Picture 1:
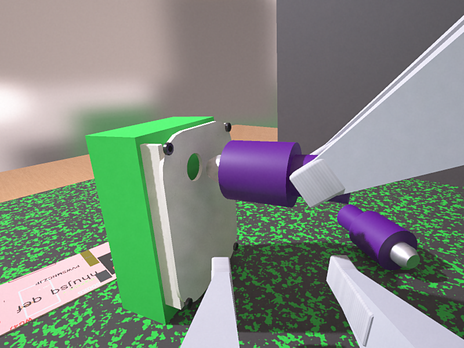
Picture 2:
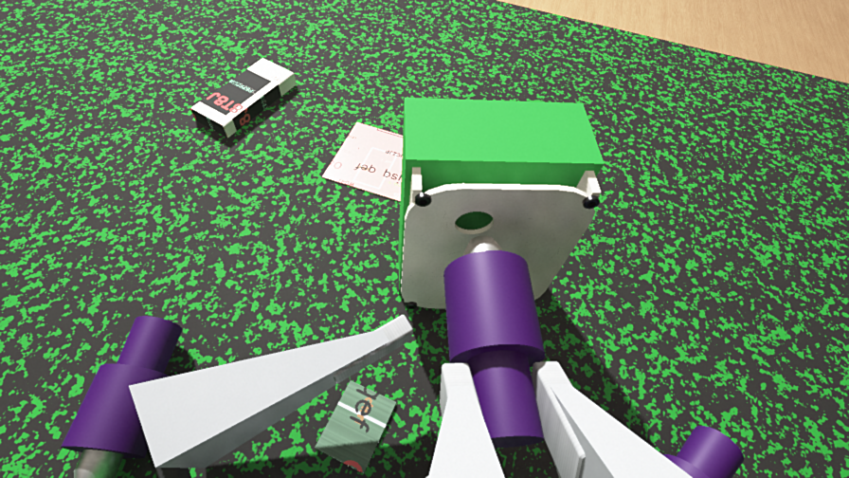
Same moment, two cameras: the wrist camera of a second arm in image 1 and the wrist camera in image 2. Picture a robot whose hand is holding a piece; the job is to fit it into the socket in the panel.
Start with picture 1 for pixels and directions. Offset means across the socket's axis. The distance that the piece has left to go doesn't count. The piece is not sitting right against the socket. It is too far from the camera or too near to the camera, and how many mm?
Too far from the camera, by 2.0 mm.
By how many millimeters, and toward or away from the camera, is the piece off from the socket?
2.0 mm away from the camera.
